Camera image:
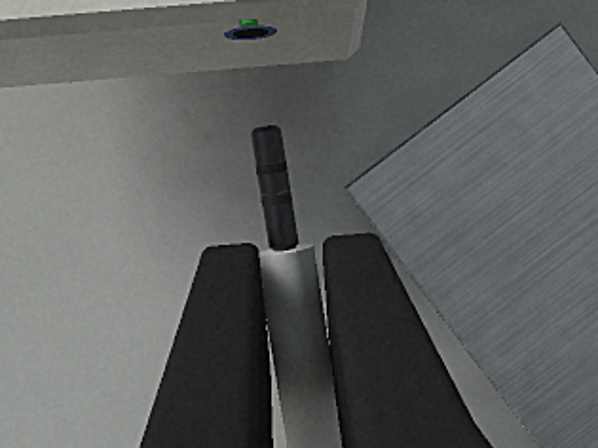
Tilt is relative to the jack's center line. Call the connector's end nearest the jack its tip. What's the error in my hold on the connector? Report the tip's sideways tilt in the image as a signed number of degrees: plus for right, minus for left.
-4.3°
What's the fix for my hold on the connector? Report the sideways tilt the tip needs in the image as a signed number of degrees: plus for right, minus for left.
4.3°
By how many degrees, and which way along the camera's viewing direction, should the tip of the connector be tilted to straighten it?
11.9° away from the camera
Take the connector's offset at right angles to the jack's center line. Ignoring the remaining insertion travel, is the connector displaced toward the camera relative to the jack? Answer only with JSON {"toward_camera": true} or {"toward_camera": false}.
{"toward_camera": false}
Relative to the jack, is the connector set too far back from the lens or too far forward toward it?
Too far back from the lens, 5 mm.
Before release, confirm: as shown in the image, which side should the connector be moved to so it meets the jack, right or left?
Left
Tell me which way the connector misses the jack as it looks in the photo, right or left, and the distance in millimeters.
Right, 1 millimeter
